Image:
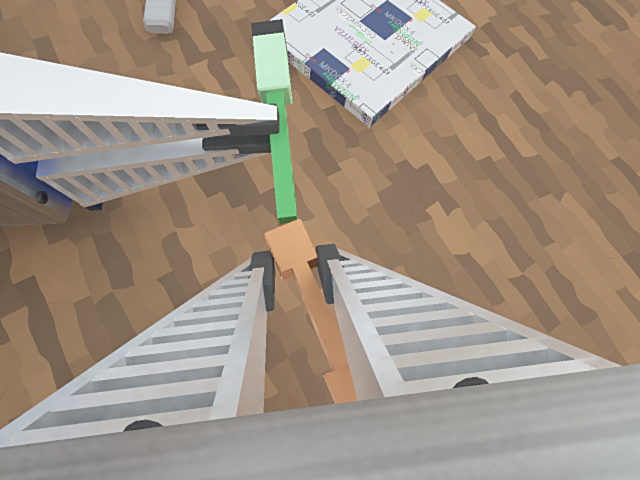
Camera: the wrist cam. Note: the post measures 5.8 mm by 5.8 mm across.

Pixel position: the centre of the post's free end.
(287, 220)
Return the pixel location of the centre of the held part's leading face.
(283, 231)
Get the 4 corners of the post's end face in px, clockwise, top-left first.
(277, 218), (296, 215), (297, 221), (279, 224)
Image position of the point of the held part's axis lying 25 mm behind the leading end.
(315, 304)
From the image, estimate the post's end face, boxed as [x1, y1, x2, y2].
[277, 215, 297, 224]
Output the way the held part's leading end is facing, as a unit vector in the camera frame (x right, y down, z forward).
[-0.40, -0.88, 0.26]
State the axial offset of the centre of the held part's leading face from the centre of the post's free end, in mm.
4
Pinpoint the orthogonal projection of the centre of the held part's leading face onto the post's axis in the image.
(288, 230)
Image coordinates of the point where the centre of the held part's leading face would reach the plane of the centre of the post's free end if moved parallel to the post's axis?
(282, 220)
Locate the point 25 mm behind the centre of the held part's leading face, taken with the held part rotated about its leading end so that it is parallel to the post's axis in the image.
(290, 310)
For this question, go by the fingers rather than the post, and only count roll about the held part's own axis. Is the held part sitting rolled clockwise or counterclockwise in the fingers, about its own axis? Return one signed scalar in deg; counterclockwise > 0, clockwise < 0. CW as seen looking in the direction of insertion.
0
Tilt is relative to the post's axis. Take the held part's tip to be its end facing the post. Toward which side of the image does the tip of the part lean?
Left
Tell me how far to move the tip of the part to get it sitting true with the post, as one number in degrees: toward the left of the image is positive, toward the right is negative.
-17°
